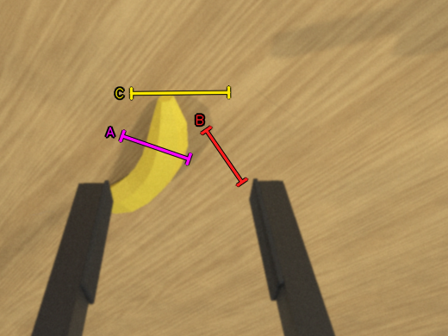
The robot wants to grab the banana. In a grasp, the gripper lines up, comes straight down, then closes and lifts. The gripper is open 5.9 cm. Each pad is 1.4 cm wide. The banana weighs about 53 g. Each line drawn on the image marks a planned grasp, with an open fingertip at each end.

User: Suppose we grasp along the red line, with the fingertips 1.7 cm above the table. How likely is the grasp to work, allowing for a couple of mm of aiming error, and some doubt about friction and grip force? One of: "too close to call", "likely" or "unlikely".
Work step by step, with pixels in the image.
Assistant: Open fingertips: [206, 130] and [242, 182]
Way in: clear.
Between the pads: nothing. They close 1.1 cm to the side of it.
Answer: unlikely
